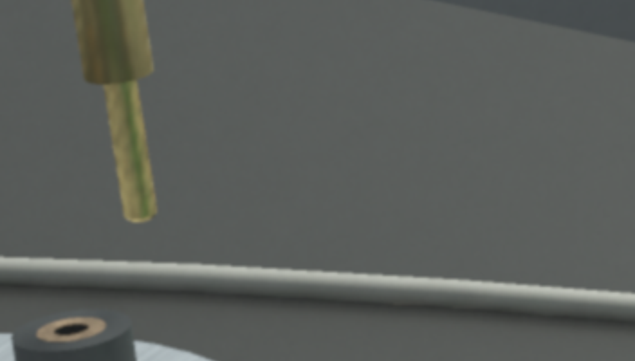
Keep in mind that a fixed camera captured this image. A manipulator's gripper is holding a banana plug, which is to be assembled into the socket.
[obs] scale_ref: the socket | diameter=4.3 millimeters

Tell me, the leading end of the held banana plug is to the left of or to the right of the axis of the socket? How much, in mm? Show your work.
Tip at (141, 218), socket at (71, 329)
Gap along the axis ≈ 10.3 mm
Pushed straight in, it lands at (153, 299)
Its miss has a component of 85.4 px to the right
Scale that way ≈ 8.45 px/mm
Offset = 85.4 / 8.45 = 10.1 mm
So: 10.1 mm right
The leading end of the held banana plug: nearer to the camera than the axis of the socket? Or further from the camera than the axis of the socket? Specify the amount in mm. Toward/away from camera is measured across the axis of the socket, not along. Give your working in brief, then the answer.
Tip at (141, 218), socket at (71, 329)
Gap along the axis ≈ 10.3 mm
Pushed straight in, it lands at (153, 299)
Its miss has a component of 18.3 px further from the camera
Scale that way ≈ 2.64 px/mm
Offset = 18.3 / 2.64 = 6.9 mm
So: 6.9 mm further
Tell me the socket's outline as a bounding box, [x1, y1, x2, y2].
[53, 323, 89, 336]
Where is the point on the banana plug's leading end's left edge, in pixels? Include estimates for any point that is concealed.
(129, 220)
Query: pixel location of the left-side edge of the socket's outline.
(53, 332)
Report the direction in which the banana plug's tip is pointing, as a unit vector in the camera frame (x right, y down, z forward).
[0.11, 0.93, 0.35]
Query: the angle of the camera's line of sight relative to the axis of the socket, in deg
72
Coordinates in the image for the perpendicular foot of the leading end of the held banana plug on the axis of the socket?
(58, 247)
